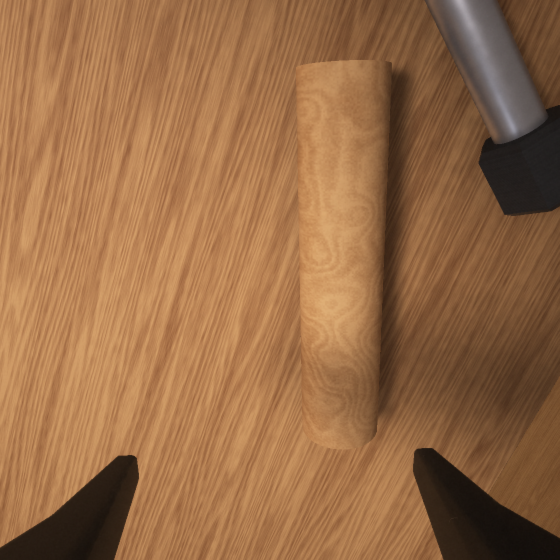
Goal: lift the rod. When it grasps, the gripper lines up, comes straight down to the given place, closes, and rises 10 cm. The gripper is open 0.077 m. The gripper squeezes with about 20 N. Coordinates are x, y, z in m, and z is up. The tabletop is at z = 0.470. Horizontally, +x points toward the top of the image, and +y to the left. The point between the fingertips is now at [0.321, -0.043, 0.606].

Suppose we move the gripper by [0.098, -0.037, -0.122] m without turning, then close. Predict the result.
It's held firmly, and lifts cleanly.

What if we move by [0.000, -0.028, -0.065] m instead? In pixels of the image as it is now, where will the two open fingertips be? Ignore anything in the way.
[249, 356] and [436, 352]

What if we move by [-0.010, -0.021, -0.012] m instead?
[218, 465] and [466, 459]

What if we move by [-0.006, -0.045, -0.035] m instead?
[294, 411] and [509, 406]

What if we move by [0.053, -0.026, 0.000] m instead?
[223, 287] and [536, 281]
